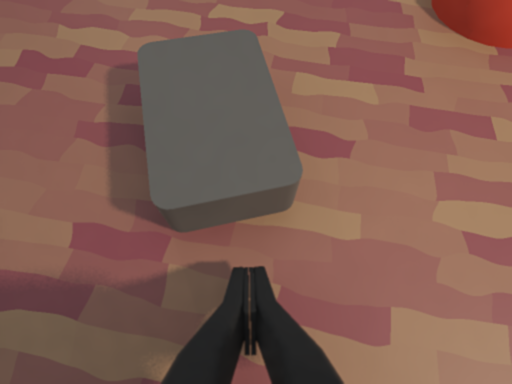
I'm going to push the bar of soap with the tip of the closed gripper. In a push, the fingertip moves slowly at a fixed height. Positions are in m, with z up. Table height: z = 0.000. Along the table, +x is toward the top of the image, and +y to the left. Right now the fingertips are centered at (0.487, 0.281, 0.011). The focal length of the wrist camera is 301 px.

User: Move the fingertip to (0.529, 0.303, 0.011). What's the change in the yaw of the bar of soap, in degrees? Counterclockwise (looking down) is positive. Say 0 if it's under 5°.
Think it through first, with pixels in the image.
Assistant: The push goes from (249, 284) to (198, 179).
In the image, it goes mostly up.
The center of mass is at (214, 124).
The push's line passes left of the center of mass.
Pushing up, left of the center of mass, turns it clockwise.
Answer: -13
